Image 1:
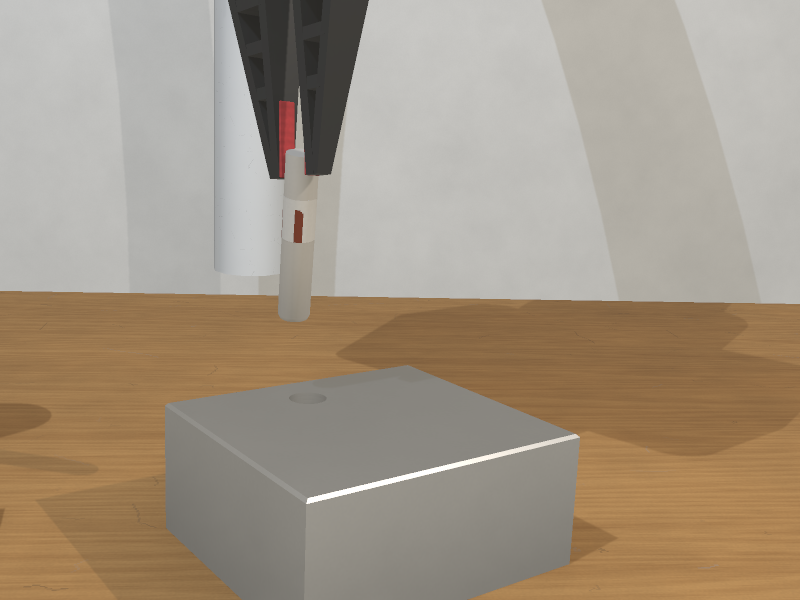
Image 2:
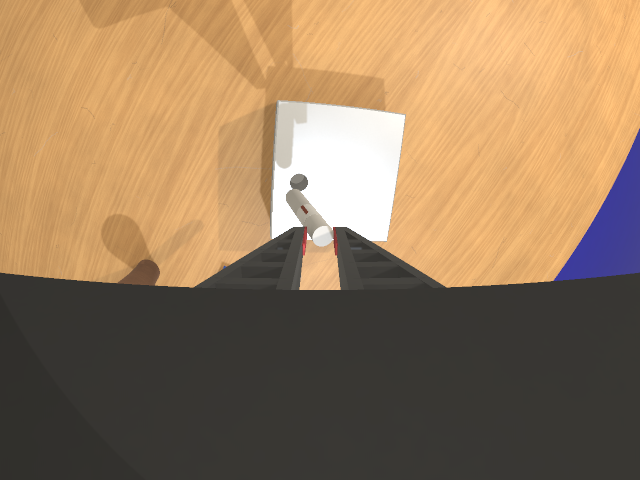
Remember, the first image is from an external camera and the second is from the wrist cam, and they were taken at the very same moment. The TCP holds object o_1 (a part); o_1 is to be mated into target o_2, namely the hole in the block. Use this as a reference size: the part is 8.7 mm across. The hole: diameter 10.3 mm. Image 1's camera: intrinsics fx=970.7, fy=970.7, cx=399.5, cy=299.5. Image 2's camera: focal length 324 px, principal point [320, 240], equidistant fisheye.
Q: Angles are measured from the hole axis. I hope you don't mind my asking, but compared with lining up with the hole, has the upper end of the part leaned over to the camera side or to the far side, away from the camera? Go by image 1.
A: Camera side
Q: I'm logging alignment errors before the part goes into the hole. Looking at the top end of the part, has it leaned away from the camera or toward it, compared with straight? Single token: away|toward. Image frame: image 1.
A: toward
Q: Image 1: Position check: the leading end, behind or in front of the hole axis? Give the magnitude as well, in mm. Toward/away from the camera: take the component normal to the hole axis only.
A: 2.9 mm behind
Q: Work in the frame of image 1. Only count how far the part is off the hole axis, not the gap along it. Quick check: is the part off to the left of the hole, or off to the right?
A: It's off to the left.
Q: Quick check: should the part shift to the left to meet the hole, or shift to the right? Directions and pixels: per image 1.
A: It should shift to the right.
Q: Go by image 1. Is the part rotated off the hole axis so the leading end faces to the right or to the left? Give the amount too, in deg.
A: 2° left
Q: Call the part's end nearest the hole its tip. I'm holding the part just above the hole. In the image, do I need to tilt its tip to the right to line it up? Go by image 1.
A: Yes
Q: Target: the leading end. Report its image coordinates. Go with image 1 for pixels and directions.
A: [293, 316]
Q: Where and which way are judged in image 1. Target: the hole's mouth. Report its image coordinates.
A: [307, 398]
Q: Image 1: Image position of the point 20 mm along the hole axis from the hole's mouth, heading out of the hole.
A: [309, 327]
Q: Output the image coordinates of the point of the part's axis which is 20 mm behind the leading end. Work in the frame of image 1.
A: [297, 247]
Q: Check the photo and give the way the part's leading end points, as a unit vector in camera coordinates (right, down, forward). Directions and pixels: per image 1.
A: [-0.09, 0.92, 0.38]
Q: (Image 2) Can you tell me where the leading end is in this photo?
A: [293, 196]
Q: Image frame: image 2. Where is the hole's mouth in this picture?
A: [299, 182]
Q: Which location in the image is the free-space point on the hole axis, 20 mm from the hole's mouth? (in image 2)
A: [302, 191]
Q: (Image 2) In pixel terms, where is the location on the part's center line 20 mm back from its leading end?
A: [304, 211]
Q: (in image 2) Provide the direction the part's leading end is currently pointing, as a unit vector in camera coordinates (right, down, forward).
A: [-0.32, -0.44, 0.84]
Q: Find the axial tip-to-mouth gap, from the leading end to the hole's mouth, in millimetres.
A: 22.3
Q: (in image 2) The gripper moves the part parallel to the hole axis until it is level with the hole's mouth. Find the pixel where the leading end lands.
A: [290, 186]
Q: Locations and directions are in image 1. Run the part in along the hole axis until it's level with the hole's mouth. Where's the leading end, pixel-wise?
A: [292, 394]
